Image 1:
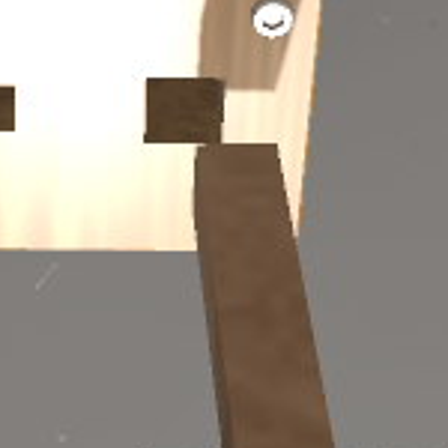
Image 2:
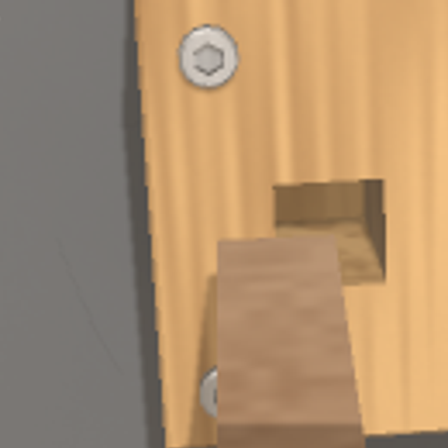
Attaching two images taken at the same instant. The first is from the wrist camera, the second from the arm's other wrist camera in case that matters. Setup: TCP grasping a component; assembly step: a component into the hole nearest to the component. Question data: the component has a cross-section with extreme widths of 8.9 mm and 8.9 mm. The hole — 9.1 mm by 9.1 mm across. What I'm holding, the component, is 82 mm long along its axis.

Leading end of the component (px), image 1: (234, 175)
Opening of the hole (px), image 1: (184, 111)
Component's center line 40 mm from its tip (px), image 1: (273, 433)
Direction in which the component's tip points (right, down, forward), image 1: [-0.05, -0.65, 0.76]
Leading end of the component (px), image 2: (278, 291)
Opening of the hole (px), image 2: (330, 234)
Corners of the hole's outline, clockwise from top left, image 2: (272, 185), (384, 178), (386, 283), (277, 290)
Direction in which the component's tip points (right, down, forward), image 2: [-0.03, -0.44, 0.90]
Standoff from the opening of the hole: 12.2 mm
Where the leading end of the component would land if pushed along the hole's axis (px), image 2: (268, 238)
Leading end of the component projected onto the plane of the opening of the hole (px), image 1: (229, 111)
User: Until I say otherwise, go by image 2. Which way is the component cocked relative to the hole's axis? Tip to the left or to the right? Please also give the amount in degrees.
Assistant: Right, 3 degrees
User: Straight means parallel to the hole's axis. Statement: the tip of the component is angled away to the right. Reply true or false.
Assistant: true
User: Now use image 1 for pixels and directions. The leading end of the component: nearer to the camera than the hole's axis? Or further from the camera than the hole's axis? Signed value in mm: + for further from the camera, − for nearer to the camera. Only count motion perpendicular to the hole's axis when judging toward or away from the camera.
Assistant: 0.5
